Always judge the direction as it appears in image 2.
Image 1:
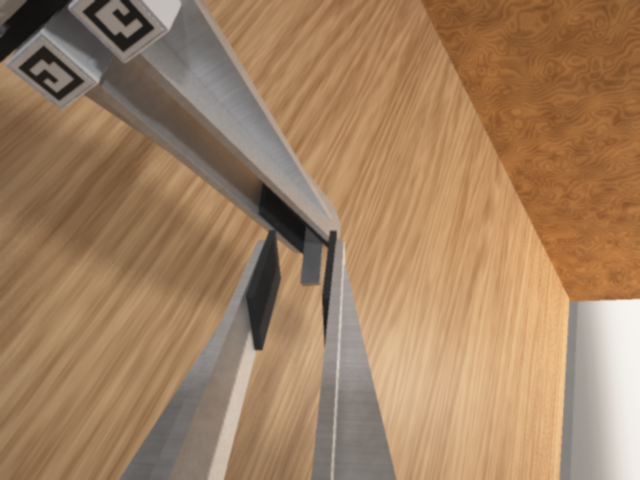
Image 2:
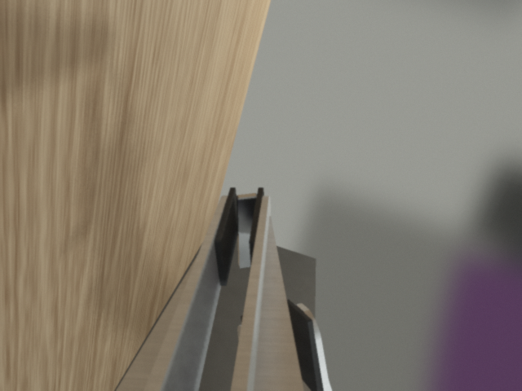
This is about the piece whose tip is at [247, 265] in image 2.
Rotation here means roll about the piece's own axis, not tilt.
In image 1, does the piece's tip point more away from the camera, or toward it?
Toward
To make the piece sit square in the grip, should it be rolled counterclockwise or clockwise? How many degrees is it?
Clockwise, 18°
